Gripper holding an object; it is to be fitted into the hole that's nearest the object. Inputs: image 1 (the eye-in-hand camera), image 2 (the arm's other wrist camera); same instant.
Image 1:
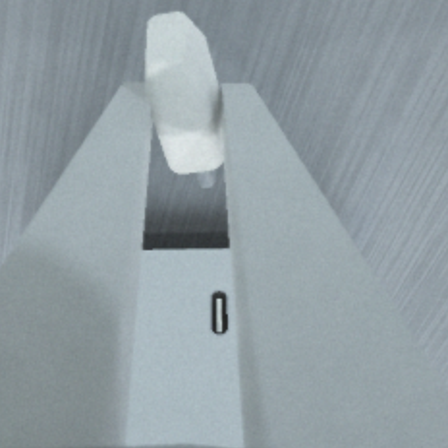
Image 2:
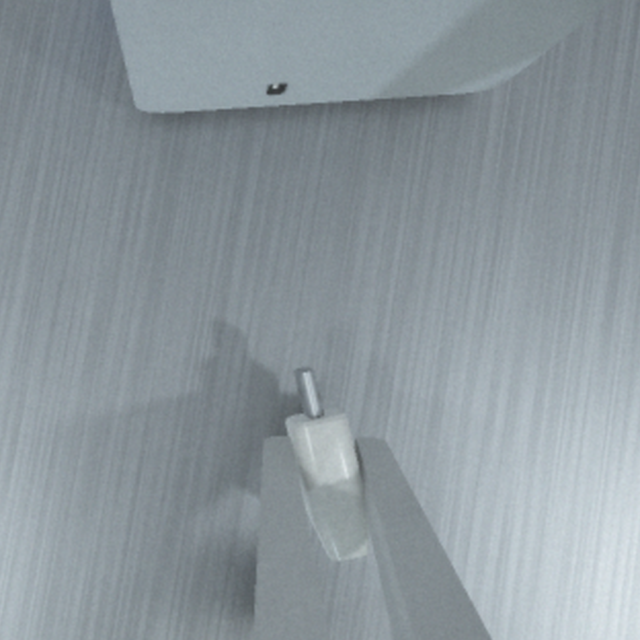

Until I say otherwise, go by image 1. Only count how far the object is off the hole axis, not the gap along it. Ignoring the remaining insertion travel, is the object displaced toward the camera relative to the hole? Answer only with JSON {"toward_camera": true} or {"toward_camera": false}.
{"toward_camera": true}
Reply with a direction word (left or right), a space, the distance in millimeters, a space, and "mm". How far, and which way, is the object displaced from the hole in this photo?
left 0.9 mm
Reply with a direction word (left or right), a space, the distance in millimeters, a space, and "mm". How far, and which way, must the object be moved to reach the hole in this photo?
right 0.9 mm
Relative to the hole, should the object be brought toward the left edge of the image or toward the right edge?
It should be brought toward the right edge.
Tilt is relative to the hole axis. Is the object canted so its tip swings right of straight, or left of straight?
Right
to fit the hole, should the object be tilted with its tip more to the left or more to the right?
left
